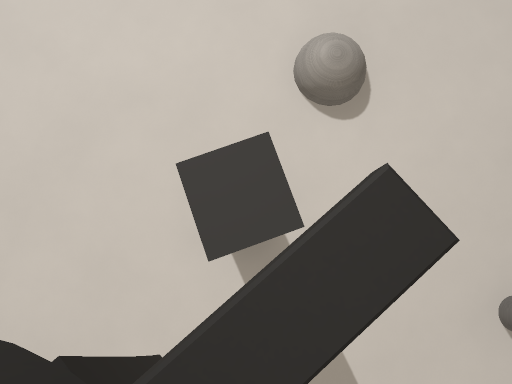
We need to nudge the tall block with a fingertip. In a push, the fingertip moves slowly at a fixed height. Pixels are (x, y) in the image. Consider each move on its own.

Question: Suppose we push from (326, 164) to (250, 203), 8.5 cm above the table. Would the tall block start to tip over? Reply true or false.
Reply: true

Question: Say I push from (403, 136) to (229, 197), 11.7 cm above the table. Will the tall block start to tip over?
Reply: Yes.
